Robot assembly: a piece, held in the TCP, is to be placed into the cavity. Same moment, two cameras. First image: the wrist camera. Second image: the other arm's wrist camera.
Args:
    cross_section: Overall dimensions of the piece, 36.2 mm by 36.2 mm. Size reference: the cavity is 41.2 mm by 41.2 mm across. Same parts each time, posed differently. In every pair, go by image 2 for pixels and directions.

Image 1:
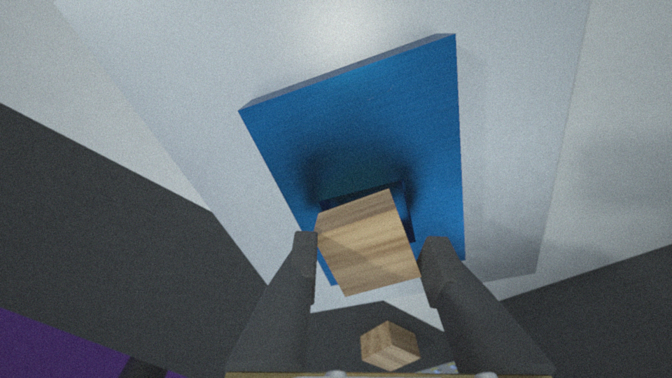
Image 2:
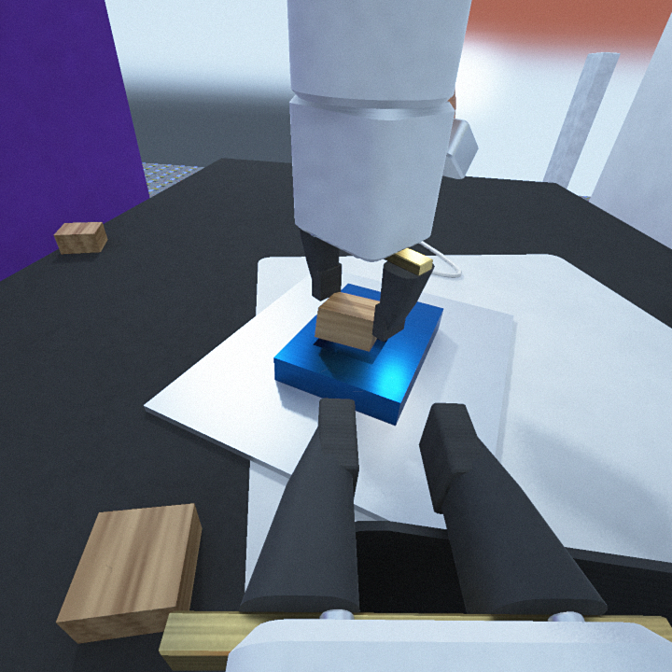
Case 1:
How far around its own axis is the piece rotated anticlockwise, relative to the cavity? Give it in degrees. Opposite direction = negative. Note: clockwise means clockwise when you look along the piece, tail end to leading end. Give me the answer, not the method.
6
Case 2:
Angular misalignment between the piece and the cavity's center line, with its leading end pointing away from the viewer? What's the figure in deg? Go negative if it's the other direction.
-10
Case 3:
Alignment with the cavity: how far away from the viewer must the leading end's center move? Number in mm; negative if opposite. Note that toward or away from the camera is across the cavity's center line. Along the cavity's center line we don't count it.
0.6
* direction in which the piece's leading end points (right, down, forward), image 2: [-0.13, 0.89, 0.44]

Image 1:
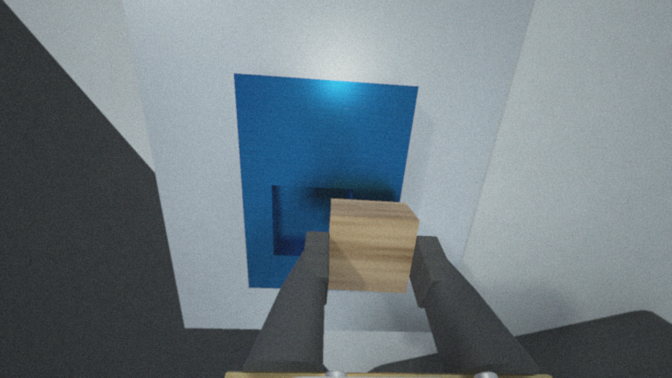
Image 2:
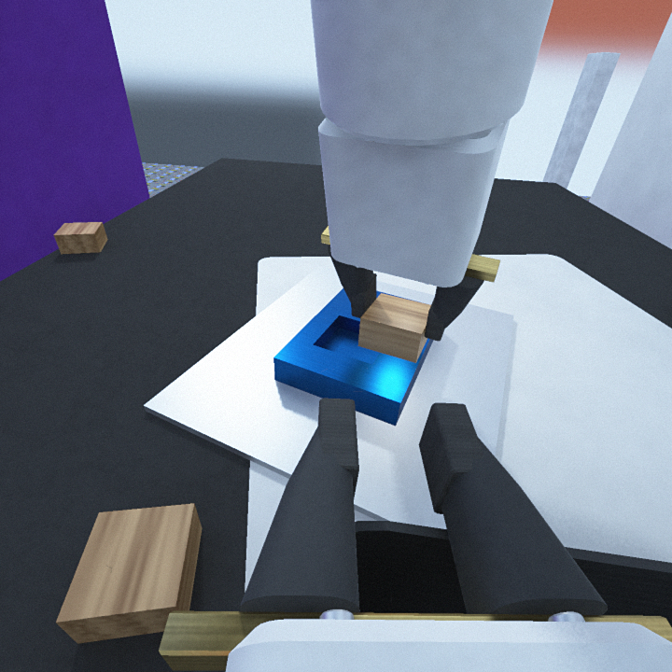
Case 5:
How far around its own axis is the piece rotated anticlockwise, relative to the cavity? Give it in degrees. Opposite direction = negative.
0
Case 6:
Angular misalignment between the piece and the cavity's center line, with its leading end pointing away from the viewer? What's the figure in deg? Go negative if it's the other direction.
-2
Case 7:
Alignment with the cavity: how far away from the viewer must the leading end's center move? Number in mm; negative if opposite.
7.6
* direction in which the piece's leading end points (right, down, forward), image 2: [-0.04, 0.83, 0.55]

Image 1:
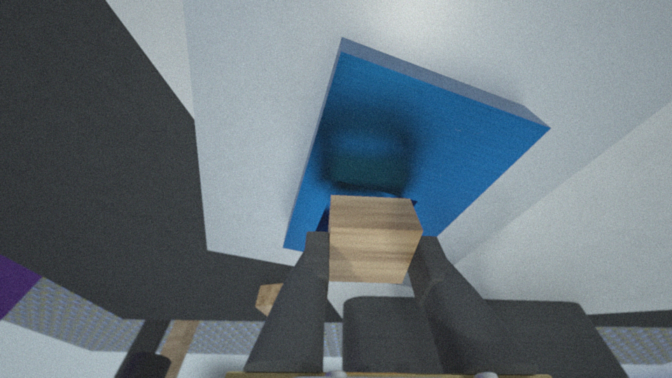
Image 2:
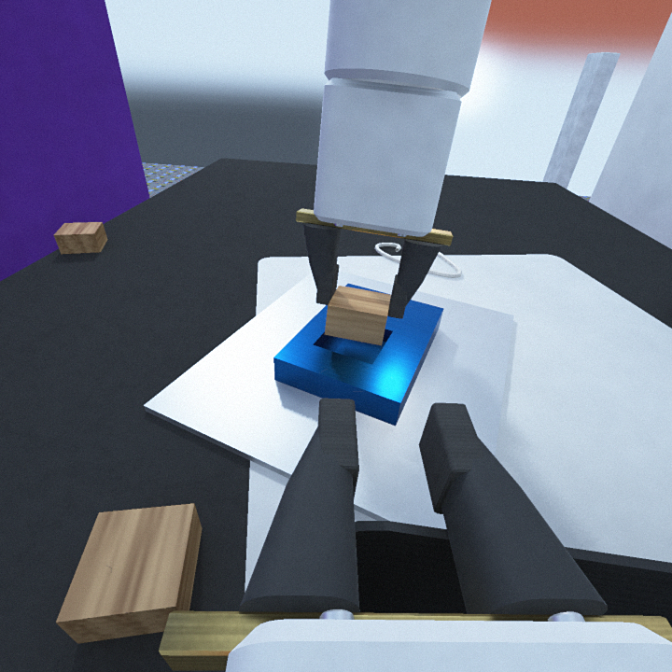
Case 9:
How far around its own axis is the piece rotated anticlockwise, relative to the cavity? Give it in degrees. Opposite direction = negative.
14
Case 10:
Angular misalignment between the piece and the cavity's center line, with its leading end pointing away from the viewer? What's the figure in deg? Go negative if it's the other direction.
-7
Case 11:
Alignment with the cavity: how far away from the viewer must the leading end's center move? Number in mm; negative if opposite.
-2.3
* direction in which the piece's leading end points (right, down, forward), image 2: [-0.11, 0.87, 0.48]

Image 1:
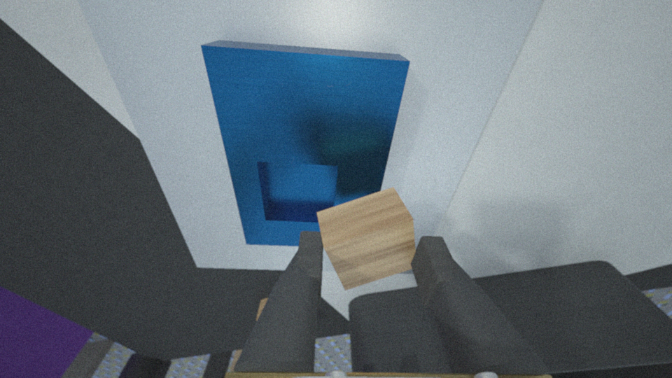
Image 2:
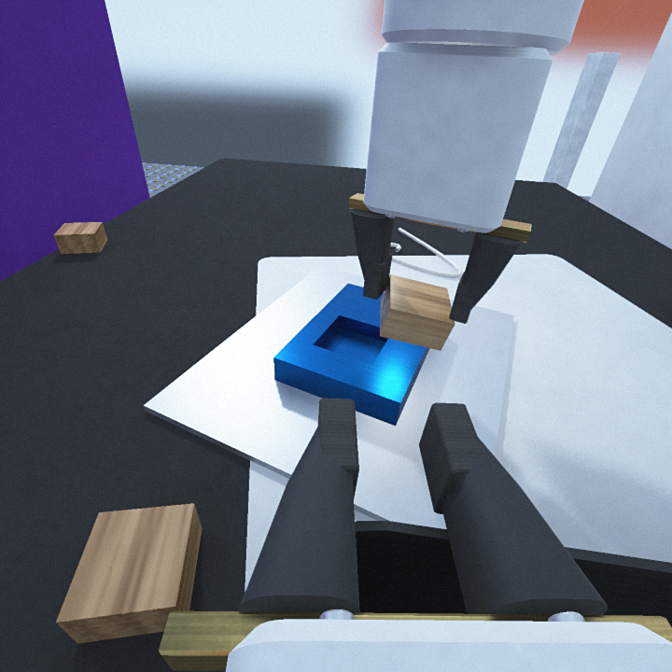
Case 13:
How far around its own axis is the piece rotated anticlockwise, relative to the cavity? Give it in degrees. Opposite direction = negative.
19
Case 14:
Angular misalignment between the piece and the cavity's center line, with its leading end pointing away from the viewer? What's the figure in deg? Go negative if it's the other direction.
4
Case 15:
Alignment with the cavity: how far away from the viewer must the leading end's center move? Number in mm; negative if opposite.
8.2
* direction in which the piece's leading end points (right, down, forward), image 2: [-0.21, 0.74, 0.64]

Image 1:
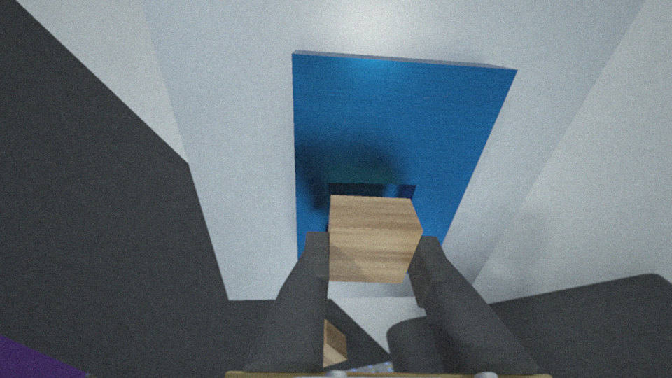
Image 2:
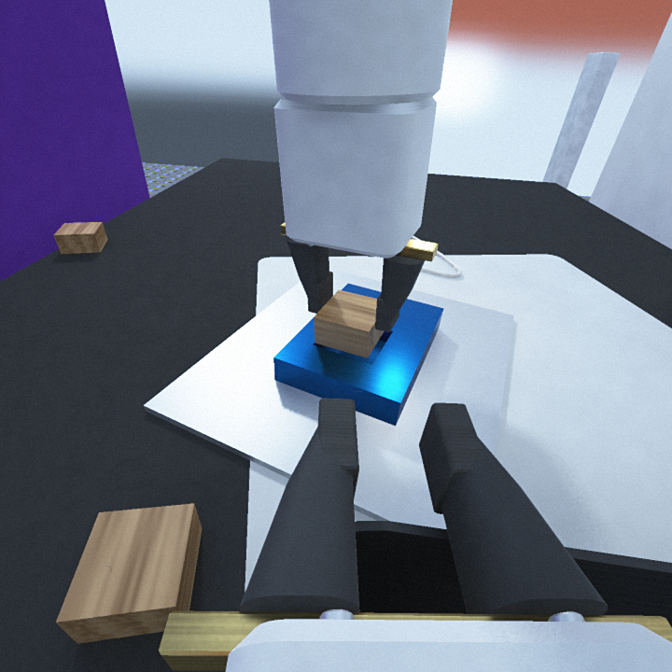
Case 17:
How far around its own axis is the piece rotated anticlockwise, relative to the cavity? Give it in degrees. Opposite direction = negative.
0
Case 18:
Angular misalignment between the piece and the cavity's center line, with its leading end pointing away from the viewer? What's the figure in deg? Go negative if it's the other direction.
2
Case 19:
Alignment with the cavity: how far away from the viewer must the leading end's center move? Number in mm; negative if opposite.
1.3
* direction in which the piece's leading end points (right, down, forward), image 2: [0.01, 0.79, 0.61]
